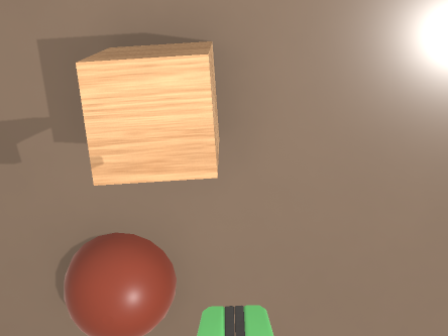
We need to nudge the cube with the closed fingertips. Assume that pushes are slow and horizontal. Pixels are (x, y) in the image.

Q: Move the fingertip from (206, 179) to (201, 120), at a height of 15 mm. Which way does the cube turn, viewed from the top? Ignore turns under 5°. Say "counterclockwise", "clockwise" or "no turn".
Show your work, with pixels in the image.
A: In the image, it goes mostly up.
The center of mass is at (158, 106). Projected to the push's height, it's at (162, 100).
The push's line passes right of the center of mass.
Pushing up, right of the center of mass, turns it counterclockwise.
Answer: counterclockwise
